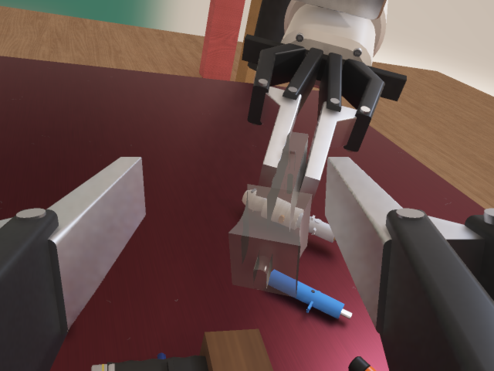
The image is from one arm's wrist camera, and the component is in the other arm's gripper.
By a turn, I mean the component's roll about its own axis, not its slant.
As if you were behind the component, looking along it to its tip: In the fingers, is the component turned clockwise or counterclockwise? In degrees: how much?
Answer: 10° clockwise
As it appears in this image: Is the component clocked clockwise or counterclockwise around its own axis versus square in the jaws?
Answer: Counterclockwise
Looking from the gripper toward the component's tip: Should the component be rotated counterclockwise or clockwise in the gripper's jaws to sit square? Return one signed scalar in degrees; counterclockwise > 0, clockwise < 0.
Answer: 10
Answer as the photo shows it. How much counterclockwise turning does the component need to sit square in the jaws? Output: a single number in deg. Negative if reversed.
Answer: -10
